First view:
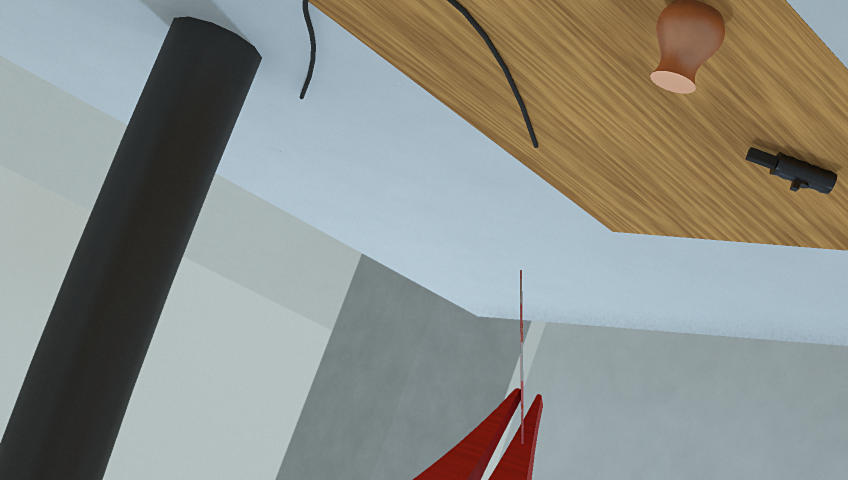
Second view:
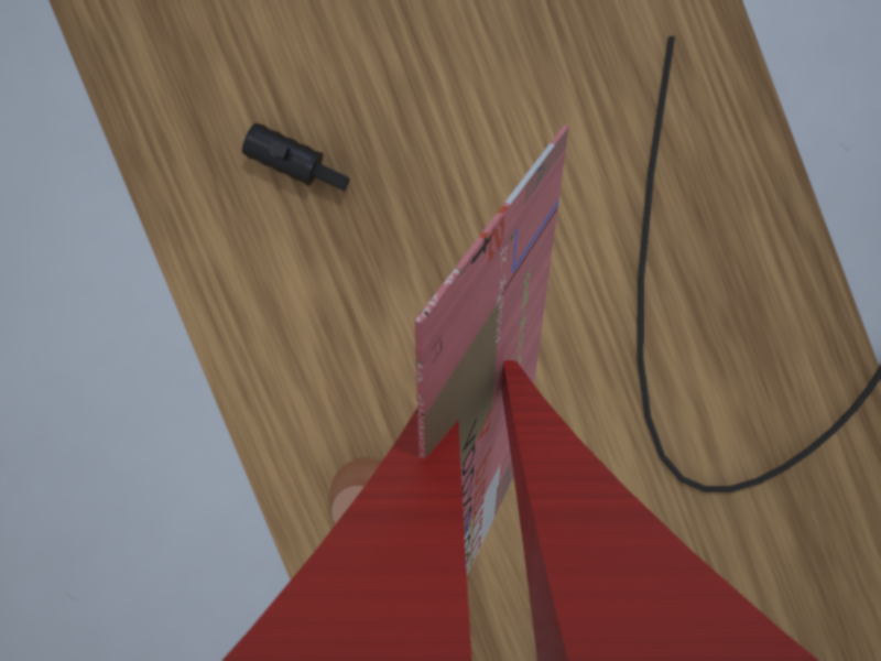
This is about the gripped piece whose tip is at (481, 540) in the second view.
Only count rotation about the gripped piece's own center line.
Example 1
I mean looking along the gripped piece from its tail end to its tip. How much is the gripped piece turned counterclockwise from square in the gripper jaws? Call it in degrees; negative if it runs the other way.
-25

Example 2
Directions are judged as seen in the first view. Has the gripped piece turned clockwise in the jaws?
No

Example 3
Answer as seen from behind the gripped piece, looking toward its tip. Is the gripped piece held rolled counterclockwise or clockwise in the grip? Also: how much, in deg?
25° clockwise
